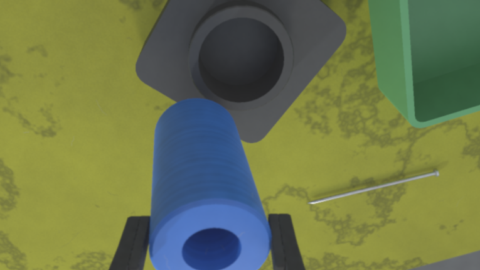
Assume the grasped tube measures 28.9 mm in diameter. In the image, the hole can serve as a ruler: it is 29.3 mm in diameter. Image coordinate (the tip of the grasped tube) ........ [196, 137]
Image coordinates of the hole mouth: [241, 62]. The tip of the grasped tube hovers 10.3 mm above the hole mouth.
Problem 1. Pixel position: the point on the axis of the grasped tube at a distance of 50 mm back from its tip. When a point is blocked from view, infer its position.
[209, 231]
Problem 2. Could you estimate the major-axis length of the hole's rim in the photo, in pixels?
87 px
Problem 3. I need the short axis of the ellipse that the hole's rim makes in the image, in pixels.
84 px
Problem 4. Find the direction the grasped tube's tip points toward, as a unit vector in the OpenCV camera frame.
[-0.14, -0.56, 0.82]
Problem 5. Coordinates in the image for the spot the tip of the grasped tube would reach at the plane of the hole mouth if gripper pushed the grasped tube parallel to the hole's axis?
[196, 123]
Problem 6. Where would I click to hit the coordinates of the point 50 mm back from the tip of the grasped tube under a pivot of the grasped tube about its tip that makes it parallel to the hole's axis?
[192, 236]
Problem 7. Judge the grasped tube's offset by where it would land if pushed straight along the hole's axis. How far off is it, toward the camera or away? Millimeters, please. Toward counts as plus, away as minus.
-21.9 mm
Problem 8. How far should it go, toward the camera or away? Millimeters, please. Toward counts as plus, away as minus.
+21.9 mm
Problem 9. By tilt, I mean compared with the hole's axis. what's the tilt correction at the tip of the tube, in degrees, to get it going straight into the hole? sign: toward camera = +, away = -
+2°
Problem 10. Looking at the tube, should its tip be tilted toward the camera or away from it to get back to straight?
toward
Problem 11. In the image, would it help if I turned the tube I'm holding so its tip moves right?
Yes
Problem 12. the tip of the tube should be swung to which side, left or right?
right
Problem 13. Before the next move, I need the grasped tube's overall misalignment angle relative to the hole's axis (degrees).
5 degrees
